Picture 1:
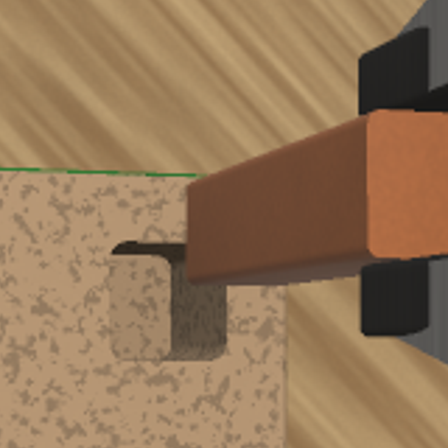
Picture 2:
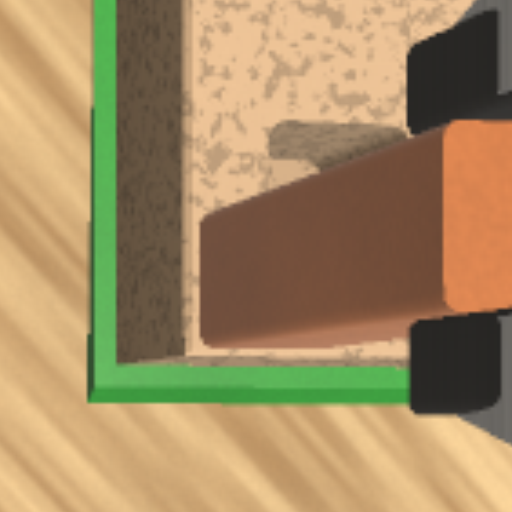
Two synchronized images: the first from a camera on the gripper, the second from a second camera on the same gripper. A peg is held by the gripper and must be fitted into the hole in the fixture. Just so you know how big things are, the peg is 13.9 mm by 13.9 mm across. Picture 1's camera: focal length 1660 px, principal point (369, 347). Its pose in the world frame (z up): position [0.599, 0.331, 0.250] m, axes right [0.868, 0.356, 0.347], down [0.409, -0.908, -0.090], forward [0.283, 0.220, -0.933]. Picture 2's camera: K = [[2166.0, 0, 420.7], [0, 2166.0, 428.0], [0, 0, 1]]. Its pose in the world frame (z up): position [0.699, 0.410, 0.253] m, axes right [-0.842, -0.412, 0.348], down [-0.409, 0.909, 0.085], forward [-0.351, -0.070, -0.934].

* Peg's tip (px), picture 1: (236, 234)
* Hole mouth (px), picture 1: (168, 301)
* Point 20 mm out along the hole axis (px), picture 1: (207, 297)
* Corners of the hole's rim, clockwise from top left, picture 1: (109, 240), (226, 243), (226, 360), (109, 361)
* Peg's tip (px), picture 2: (265, 281)
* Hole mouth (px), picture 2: (340, 198)
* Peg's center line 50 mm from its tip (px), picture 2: (439, 240)
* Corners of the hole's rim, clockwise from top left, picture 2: (268, 119), (411, 126), (411, 275), (268, 271)
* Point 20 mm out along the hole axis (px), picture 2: (406, 176)
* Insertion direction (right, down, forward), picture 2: [-0.35, 0.00, 0.94]
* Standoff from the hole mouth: 2 mm
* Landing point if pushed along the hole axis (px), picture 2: (260, 282)
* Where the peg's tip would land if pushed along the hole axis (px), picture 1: (232, 234)
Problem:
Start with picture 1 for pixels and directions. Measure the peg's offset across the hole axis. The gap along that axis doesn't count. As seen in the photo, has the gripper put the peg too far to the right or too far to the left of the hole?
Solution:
It has put it too far to the right.
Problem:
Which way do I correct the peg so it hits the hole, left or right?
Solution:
left
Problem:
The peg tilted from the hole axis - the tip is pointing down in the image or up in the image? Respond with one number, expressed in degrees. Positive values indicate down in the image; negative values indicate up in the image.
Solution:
0
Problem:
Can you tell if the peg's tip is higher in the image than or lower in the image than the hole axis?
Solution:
Higher
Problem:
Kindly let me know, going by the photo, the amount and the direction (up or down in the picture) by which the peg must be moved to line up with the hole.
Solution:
Down, 9 mm
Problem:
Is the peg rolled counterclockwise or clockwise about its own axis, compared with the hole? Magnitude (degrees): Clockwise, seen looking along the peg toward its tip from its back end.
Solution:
0 degrees
